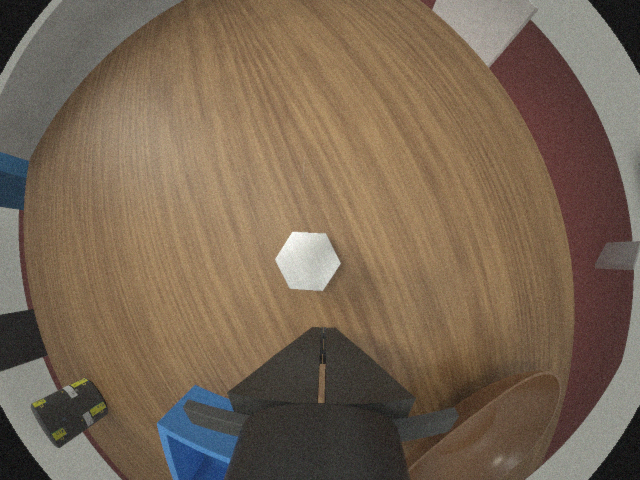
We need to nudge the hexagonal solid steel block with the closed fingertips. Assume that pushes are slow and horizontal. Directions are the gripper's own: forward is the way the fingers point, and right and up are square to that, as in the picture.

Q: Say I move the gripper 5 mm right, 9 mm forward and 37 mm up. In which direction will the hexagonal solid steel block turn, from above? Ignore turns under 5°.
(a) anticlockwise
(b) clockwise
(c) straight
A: a

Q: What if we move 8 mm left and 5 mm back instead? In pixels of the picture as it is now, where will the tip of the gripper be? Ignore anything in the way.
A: (309, 334)

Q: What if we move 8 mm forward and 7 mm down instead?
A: (323, 332)

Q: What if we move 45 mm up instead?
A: (325, 265)
